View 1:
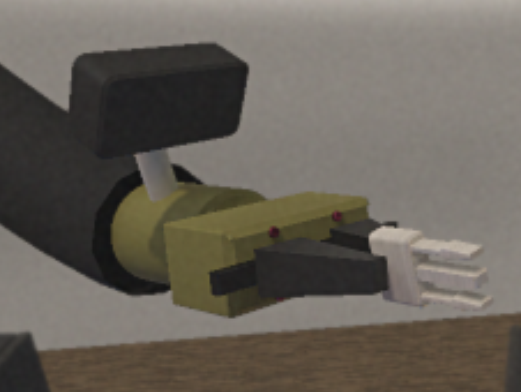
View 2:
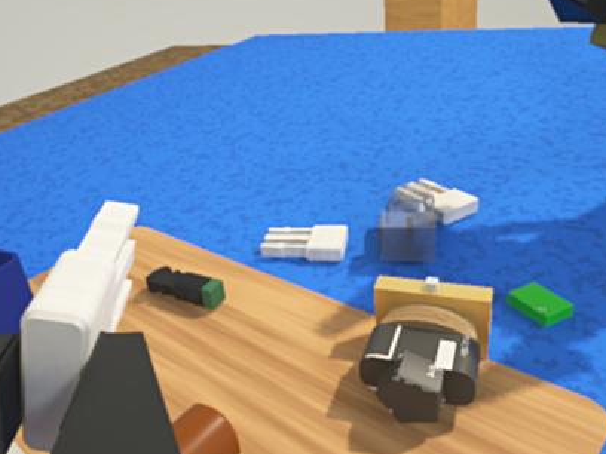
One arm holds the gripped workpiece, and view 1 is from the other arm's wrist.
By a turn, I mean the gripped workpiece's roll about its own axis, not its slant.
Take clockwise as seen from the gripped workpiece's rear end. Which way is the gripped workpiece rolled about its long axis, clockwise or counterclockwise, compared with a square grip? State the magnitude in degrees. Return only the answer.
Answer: 10.8° clockwise

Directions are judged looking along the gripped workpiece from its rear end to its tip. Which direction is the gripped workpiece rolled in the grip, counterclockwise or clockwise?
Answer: clockwise

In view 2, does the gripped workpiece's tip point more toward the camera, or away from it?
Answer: away

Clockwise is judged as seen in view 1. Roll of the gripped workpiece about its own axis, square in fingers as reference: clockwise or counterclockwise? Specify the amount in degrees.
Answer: 10.8° counterclockwise

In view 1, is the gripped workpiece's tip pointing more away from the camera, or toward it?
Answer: toward
